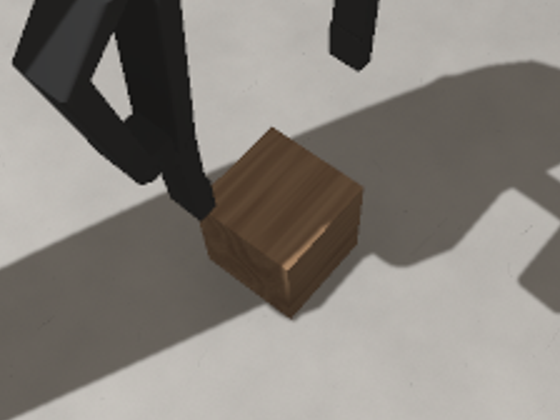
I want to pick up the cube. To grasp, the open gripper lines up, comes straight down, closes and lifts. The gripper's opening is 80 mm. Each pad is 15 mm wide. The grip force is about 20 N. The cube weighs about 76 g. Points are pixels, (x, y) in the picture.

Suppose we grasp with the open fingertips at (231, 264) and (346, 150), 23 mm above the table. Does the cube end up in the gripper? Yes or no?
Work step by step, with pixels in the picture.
Way in: clear.
The fingers overlap it by 27 mm from their tips.
Width at the pads: 50 mm
Once gripped, the pads press on it head-on.
Weight: about 76 g
Center of mass: (281, 225), 5 mm horizontally from the middle of where it's gripped
The pads can hold that.
Answer: Yes
